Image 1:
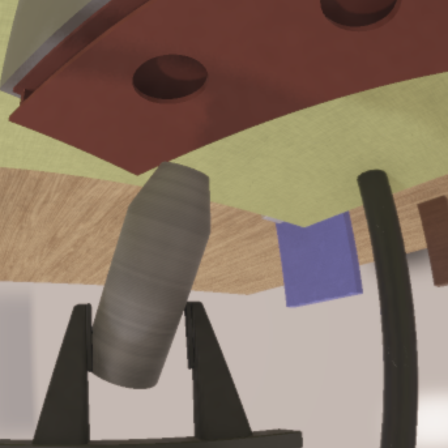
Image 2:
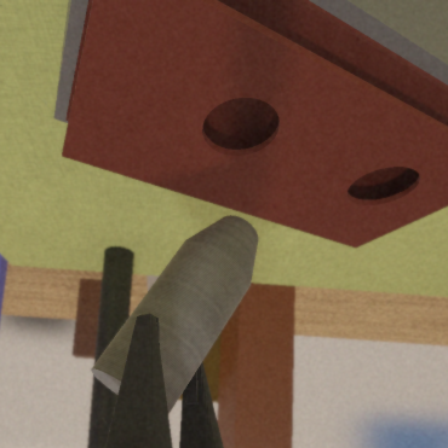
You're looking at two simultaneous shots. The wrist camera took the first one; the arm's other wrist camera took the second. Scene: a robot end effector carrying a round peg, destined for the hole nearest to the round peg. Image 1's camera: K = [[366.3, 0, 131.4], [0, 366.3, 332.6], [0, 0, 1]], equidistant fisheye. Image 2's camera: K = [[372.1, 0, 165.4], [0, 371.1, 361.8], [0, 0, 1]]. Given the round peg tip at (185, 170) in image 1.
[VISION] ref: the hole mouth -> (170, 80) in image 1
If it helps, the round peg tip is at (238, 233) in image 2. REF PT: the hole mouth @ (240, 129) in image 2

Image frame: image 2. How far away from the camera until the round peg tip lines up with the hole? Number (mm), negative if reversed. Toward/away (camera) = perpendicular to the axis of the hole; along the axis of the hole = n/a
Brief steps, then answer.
Image 2: tip at (238, 233), hole at (240, 129)
Image 1: tip at (185, 170), hole at (170, 80)
Let g be the gap along the axis, d the offset away from image 2's camera, and s the offset to the right in image 2
s ≈ 0.9 mm
In image 2 it looks 32.9 mm out along the axis: 0.76 g + 0.65 d = 32.9
In image 1 it looks 0.9 mm across the axis (right is positive): 0.9 d + 0.43 s = 0.9
Solving: g = 42.8 mm, d = 0.6 mm
Answer: -0.6

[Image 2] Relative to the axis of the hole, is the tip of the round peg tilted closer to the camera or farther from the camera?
Farther

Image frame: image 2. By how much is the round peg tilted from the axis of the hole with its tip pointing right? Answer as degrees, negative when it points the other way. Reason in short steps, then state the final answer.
Tip at (238, 233)
50 mm back along its center line: (166, 338)
If it were straight, that would be at (232, 365)
The difference has a component of 64.5 px left
At about 2.9 px/mm, that's 64.5 / 2.9 = 22.2 mm
Its rear end leans asin(22.2 / 50) = 26° that way, so its tip points right
Answer: 26
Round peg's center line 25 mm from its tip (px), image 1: (162, 240)
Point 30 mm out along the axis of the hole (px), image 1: (179, 140)
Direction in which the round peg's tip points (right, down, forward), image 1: [0.30, -0.91, -0.29]
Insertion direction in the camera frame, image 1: [-0.05, -0.99, 0.09]
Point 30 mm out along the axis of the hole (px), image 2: (237, 201)
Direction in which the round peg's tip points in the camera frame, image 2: [0.53, -0.80, 0.27]
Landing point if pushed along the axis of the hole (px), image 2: (242, 130)
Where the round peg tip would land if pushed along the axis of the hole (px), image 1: (172, 79)
